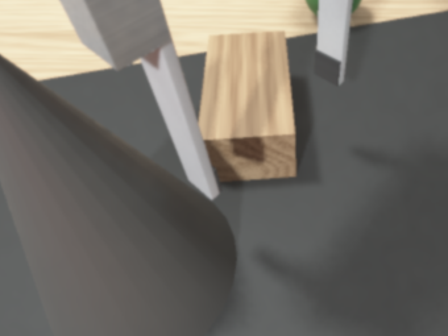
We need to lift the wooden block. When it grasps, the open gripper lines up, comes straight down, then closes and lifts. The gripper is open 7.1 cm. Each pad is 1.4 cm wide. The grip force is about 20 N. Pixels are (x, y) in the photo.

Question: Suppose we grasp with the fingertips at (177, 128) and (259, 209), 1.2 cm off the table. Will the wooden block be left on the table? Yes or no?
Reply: Yes
